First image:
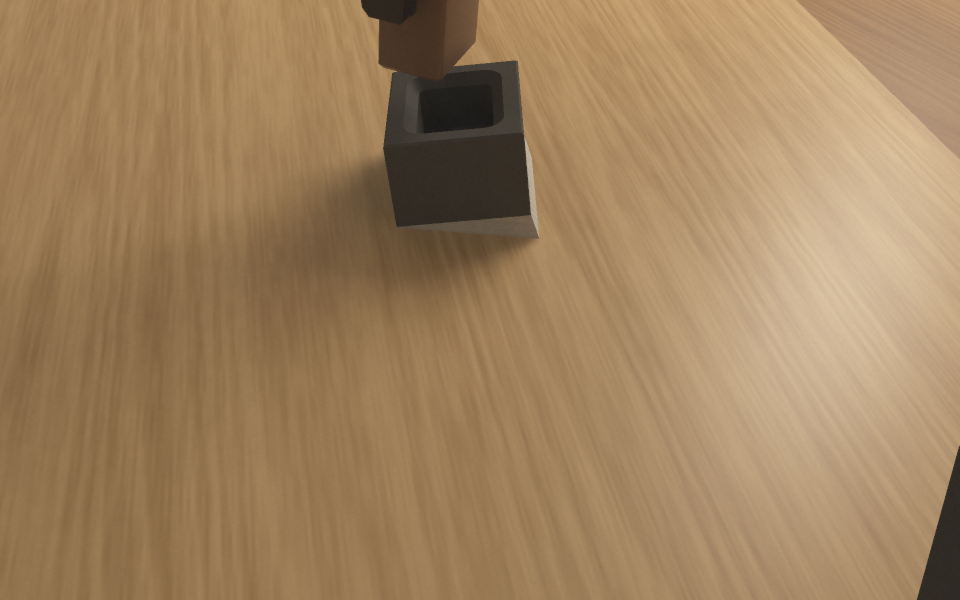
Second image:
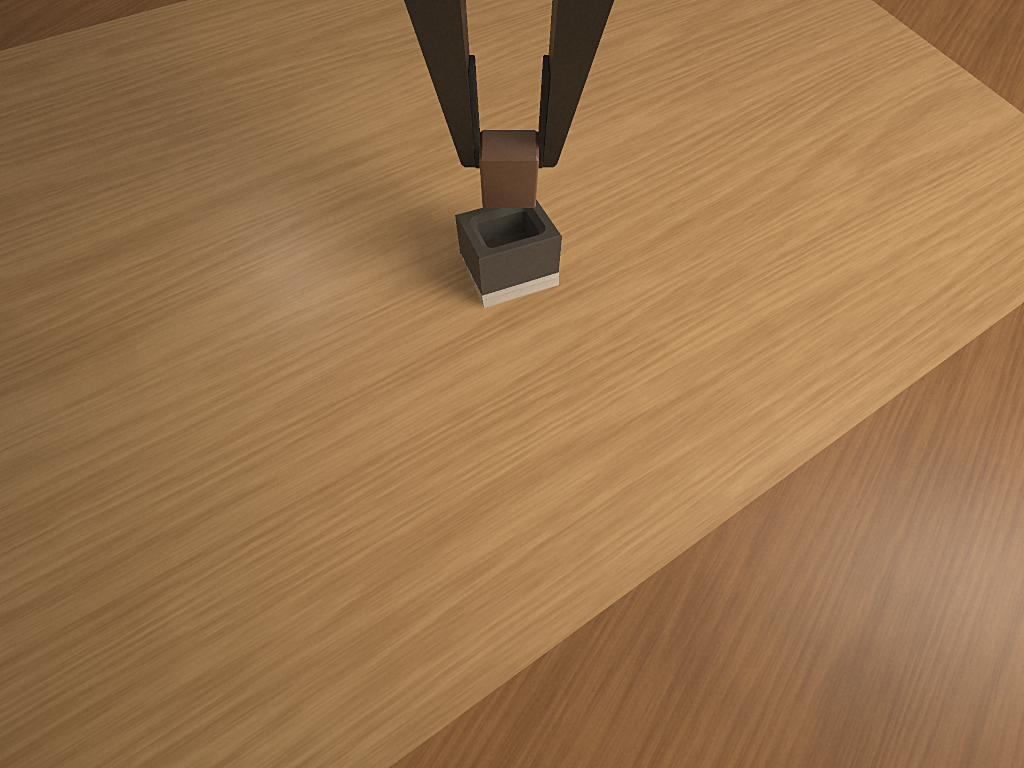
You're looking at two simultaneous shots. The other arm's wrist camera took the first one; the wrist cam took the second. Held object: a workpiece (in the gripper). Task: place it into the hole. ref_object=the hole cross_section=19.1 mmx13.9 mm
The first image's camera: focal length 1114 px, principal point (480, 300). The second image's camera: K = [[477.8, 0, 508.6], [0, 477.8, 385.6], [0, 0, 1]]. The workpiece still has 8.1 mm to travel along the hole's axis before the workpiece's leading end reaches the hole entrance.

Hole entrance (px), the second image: (507, 224)

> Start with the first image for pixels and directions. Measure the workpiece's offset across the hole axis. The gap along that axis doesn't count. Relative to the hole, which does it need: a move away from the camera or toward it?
toward

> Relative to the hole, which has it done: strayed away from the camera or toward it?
away
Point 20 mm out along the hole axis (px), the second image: (506, 170)
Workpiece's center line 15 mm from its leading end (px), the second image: (509, 158)
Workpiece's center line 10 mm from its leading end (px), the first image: (430, 4)

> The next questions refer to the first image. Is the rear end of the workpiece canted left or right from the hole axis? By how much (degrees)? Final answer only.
Right, 9.6 degrees

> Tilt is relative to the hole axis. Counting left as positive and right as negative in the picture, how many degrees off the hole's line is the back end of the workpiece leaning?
-9.6°
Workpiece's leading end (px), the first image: (427, 56)

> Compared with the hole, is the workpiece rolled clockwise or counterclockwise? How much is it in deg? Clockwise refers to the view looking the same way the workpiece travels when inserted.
Clockwise, 21.9 degrees
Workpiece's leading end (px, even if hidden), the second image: (509, 195)
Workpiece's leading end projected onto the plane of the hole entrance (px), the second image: (509, 216)
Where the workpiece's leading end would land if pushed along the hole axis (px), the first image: (433, 96)
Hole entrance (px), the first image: (453, 100)

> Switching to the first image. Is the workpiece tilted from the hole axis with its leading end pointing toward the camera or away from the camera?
Away

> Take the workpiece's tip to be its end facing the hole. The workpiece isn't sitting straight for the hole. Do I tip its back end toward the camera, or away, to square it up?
Away
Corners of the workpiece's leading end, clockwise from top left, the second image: (485, 183), (532, 183), (532, 208), (485, 208)
